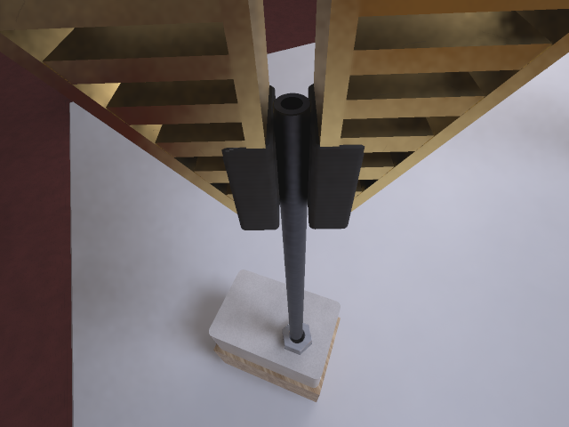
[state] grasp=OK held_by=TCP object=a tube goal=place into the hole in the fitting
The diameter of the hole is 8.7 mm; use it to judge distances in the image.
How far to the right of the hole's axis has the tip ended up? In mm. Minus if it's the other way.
-0.4
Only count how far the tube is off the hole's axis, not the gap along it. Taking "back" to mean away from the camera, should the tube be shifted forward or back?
back
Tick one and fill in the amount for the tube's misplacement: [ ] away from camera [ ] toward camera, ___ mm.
Toward camera, 1.1 mm
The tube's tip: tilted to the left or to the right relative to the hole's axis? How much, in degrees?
0.0 degrees
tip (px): (296, 333)
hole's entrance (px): (296, 334)
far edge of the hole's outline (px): (296, 327)
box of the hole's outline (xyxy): [289, 327, 304, 343]
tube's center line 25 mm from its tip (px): (295, 317)
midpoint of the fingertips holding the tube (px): (293, 197)
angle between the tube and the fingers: 0.0 degrees
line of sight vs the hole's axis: 15.5 degrees
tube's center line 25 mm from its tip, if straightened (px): (295, 317)
